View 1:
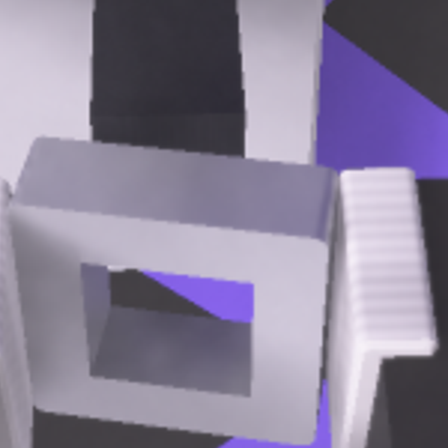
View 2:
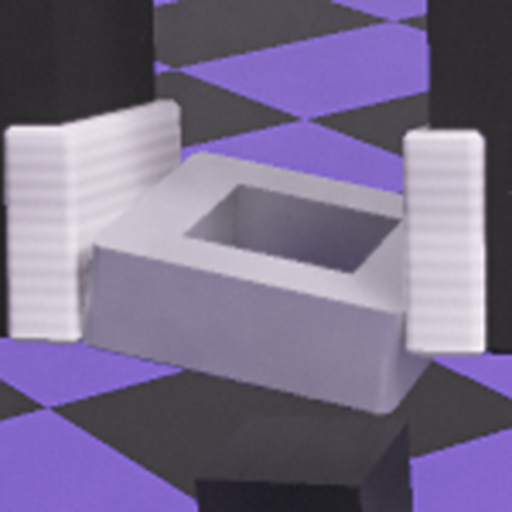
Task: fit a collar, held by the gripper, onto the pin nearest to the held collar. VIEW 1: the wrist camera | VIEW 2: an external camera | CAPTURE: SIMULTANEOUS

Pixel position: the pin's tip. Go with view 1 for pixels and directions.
(169, 173)
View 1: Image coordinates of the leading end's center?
(186, 259)
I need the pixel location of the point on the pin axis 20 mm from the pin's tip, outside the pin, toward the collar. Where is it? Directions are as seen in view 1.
(173, 330)
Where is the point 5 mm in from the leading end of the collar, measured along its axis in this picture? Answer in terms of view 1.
(176, 300)
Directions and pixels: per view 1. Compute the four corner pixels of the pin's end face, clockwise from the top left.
(89, 117), (245, 113), (244, 226), (98, 230)
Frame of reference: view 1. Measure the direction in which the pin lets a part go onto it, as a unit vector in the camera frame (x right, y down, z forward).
[-0.02, -0.71, 0.71]
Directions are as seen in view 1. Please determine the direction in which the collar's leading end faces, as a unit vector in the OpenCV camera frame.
[0.18, -0.71, 0.68]
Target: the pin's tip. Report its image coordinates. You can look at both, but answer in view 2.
(302, 449)
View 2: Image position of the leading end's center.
(282, 326)
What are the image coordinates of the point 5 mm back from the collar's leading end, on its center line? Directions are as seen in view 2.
(289, 270)
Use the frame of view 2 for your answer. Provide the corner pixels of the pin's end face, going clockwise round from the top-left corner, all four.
(249, 414), (407, 420), (359, 486), (194, 478)
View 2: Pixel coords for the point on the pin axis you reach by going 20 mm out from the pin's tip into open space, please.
(284, 221)
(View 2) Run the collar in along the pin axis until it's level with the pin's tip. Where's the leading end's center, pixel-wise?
(291, 443)
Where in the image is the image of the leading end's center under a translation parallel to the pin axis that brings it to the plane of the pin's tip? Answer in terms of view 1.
(183, 182)
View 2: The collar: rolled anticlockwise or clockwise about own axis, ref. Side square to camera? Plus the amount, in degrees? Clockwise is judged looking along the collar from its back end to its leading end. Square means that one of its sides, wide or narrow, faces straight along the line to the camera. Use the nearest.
clockwise, 15 degrees
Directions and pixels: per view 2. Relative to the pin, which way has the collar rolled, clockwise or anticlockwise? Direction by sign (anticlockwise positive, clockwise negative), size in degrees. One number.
0
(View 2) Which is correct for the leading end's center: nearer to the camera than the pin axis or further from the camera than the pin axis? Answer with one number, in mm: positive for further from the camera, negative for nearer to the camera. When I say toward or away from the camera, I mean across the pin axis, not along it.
1
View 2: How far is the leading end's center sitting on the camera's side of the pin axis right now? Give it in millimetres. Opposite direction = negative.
-1
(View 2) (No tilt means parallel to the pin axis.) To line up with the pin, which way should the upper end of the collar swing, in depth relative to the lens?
Away from the lens
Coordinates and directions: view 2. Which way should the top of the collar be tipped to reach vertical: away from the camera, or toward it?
away
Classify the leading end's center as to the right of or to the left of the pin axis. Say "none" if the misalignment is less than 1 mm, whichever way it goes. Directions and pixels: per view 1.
right
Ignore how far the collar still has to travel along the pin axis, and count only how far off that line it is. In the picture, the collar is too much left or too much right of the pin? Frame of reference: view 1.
Too much right
